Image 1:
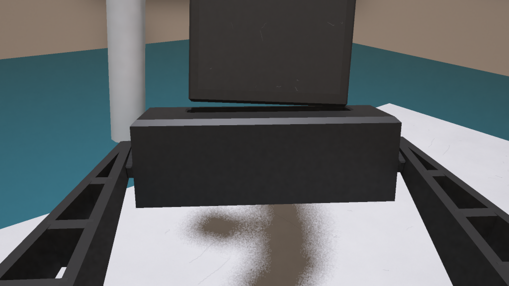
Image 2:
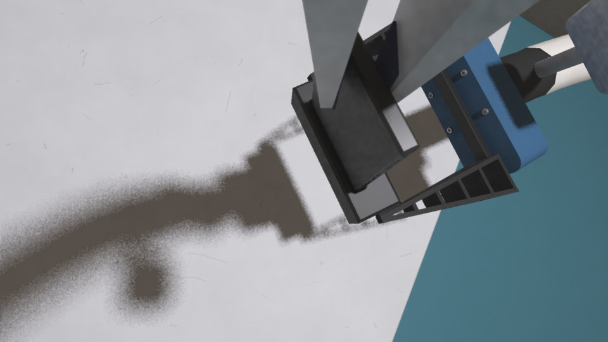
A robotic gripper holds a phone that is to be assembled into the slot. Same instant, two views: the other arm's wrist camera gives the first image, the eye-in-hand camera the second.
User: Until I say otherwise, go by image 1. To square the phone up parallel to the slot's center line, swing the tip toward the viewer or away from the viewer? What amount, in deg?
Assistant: 3° away
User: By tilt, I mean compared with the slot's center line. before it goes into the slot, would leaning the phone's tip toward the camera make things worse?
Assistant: yes
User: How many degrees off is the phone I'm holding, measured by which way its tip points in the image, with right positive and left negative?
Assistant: -2°
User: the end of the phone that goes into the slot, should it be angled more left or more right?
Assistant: right
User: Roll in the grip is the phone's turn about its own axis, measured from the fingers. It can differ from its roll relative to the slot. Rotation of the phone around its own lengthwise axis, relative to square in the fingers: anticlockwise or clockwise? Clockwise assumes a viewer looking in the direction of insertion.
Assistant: Anticlockwise
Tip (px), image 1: (268, 103)
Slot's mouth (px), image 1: (269, 109)
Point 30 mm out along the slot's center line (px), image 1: (270, 30)
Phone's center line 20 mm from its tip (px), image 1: (270, 51)
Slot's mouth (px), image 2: (337, 143)
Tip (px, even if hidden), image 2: (338, 143)
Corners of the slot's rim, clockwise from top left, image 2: (307, 101), (322, 95), (367, 187), (352, 194)
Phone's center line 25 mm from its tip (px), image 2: (342, 132)
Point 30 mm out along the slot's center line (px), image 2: (346, 131)
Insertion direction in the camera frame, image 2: [-0.07, 0.15, 0.99]
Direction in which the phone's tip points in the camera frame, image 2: [0.00, 0.17, 0.99]
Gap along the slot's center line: 2 mm
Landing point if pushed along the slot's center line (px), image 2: (337, 144)
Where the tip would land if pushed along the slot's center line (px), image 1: (268, 109)
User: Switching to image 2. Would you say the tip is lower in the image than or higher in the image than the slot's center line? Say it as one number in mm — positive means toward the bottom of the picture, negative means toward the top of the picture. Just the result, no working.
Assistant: 1
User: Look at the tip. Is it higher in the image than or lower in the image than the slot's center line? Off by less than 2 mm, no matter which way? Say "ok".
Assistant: ok
